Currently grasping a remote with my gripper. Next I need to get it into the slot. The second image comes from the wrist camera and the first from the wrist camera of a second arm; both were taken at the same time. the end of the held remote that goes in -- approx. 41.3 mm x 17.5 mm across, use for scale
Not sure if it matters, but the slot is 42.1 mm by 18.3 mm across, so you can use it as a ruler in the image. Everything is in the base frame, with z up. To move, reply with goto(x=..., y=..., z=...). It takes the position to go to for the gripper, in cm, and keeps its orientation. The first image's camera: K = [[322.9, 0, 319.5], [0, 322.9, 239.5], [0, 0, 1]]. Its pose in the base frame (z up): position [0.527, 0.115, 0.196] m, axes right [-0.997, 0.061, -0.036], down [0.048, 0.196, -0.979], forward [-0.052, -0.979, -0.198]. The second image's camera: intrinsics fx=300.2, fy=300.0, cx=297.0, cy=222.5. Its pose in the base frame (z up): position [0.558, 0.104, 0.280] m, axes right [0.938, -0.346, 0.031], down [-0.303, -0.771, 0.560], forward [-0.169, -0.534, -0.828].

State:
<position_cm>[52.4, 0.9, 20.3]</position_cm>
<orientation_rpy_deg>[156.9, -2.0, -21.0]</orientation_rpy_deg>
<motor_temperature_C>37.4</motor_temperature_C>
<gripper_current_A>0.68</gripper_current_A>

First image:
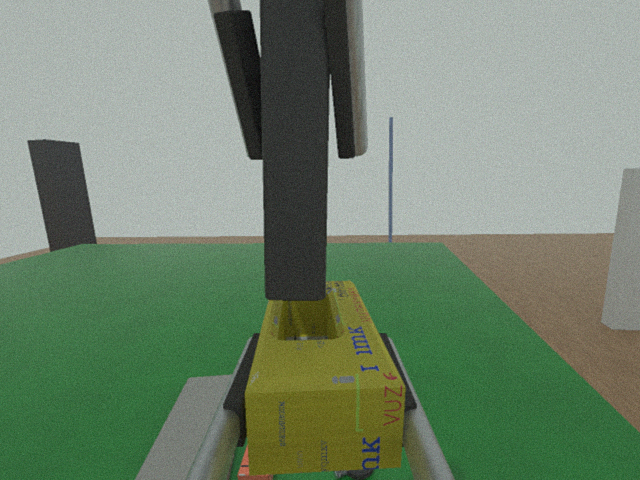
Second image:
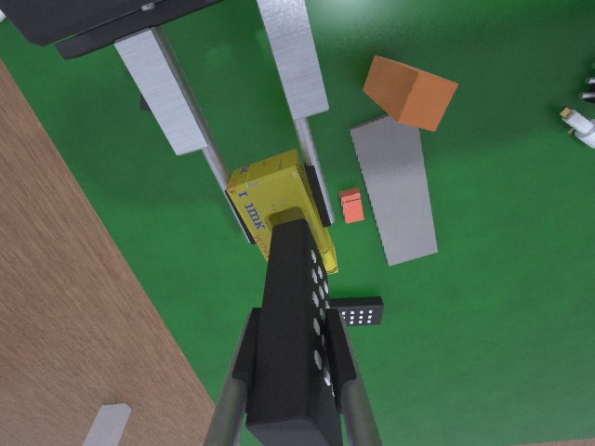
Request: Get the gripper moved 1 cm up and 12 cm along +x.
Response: goto(x=64.4, y=0.9, z=21.3)
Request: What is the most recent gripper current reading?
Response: 0.68 A
